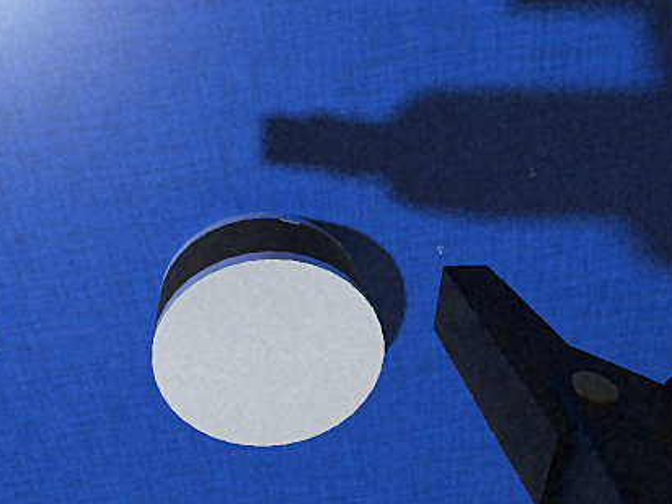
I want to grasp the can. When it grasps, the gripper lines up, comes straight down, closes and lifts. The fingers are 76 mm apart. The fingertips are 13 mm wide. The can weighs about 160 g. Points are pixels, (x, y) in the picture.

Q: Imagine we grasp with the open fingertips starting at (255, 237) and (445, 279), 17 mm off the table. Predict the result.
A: A finger hits the can on the way in.
